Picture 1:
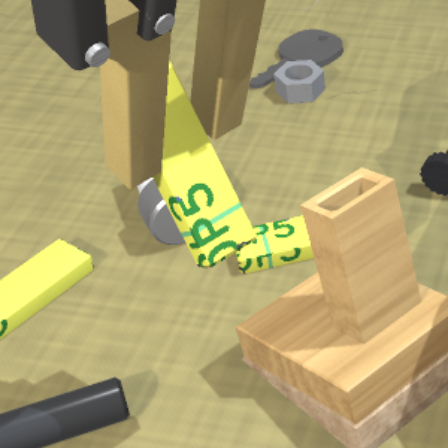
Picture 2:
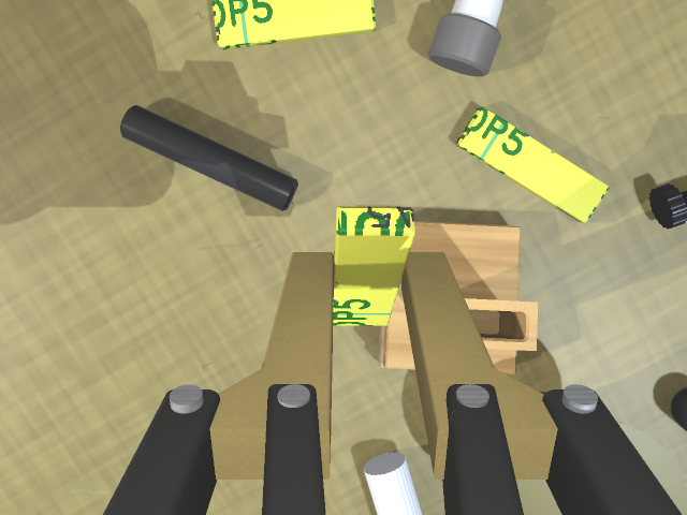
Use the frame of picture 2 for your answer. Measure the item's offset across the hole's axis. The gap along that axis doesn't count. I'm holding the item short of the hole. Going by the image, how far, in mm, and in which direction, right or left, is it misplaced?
36.4 mm, left
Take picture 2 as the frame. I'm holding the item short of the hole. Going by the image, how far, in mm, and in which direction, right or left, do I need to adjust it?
36.4 mm, right
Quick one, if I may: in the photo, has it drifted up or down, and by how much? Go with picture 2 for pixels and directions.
Up, 2.4 mm
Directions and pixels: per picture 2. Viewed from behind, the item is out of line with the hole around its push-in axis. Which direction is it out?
Counterclockwise
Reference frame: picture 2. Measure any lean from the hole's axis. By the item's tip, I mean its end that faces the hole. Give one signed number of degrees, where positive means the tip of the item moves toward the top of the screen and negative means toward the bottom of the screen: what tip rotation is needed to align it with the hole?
22
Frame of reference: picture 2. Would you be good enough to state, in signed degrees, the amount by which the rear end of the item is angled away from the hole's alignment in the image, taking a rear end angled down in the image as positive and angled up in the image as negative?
-22°
